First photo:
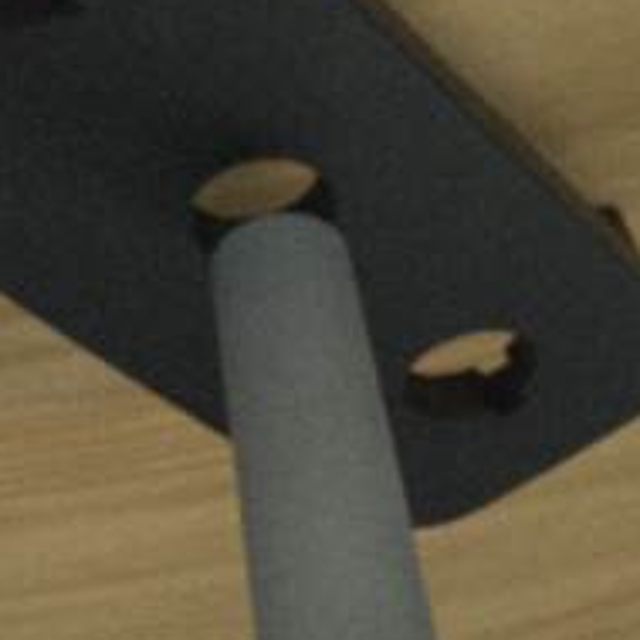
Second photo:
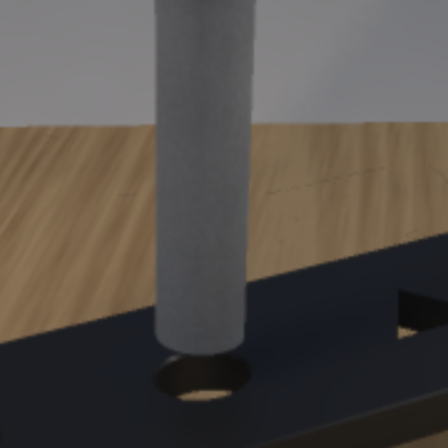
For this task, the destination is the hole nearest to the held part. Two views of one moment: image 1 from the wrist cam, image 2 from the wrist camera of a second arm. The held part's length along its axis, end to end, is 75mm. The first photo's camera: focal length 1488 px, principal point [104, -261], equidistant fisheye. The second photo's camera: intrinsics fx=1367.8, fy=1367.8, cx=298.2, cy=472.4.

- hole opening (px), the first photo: [261, 216]
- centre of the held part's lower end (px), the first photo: [279, 265]
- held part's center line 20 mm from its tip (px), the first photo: [309, 431]
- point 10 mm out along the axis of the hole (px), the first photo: [278, 296]
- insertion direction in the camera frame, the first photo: [-0.07, -0.45, 0.89]
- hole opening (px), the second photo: [202, 373]
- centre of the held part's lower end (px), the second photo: [200, 334]
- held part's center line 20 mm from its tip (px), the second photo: [202, 197]
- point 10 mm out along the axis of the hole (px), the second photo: [196, 310]
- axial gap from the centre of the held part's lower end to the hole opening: 6.7 mm
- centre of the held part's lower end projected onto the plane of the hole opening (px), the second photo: [204, 376]
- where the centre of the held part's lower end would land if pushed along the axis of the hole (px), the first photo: [267, 213]
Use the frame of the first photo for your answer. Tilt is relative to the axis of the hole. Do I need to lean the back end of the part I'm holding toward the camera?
No.
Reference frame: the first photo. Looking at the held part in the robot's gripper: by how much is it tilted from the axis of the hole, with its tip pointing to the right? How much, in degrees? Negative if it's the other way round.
1.4
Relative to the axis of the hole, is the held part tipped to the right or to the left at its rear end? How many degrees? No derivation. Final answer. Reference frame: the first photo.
left, 1.4°
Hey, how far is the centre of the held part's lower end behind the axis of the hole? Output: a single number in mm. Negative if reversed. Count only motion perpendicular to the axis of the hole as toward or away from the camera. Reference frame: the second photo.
-0.7
